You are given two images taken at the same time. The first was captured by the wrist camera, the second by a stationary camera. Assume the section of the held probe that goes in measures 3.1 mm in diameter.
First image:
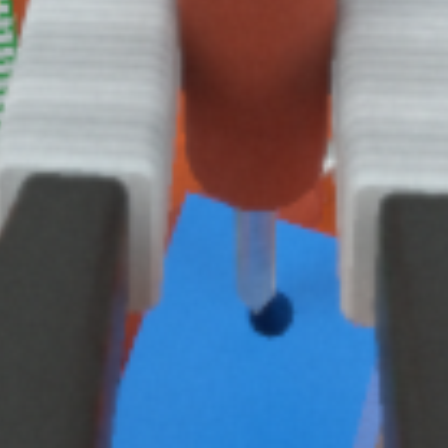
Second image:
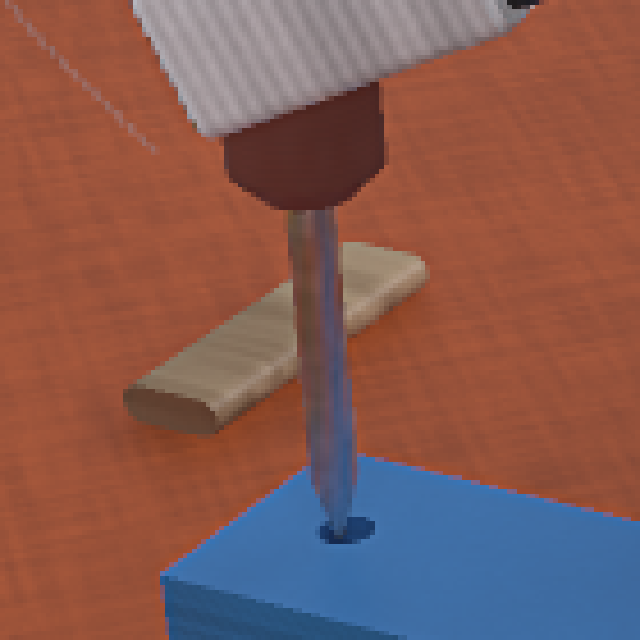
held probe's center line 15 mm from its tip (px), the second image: [321, 330]
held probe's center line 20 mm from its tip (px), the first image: [255, 189]
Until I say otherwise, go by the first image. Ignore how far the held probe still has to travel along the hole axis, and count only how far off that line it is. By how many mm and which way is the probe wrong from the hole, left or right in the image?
1.2 mm left
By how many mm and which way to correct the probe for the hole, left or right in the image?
1.2 mm right
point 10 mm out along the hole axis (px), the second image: [332, 397]
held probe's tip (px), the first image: [255, 311]
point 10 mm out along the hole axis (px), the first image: [265, 255]
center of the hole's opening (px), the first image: [270, 313]
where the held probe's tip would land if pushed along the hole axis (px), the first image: [255, 312]
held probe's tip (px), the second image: [339, 537]
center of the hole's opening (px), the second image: [346, 530]
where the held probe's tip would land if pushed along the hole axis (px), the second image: [339, 539]
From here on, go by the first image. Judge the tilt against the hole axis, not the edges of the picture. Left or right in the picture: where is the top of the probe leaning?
Right
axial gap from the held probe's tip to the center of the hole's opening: 0.2 mm
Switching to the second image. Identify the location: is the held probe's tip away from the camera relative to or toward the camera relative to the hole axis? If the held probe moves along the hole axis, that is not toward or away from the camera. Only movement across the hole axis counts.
toward
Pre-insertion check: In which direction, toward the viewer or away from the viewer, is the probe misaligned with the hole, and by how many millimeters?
Toward the viewer, 1.1 mm
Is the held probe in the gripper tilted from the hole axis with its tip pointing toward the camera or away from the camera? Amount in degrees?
2° toward
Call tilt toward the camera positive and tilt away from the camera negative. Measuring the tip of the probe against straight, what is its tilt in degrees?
+2°
